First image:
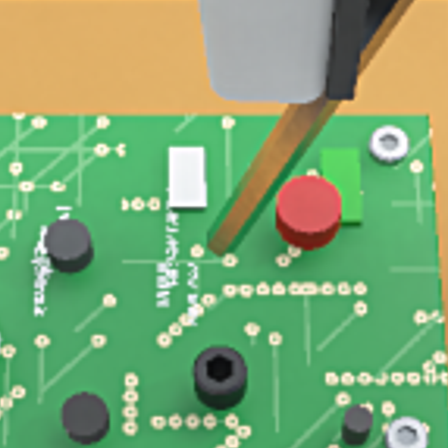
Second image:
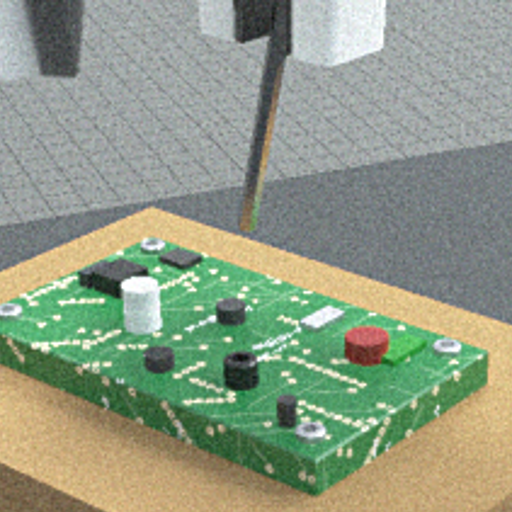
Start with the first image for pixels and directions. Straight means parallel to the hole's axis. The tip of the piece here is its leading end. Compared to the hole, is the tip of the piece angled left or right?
Left.
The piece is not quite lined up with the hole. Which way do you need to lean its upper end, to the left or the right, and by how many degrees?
To the left, 18°
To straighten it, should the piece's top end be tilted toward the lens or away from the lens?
Away from the lens, 6 degrees.
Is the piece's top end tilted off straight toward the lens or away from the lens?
Toward the lens, 6 degrees.
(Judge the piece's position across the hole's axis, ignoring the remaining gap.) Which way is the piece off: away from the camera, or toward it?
away
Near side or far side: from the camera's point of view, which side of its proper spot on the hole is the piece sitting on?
Far side
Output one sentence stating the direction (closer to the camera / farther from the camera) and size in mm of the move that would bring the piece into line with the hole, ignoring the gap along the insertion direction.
Move it 2.1 mm closer to the camera.
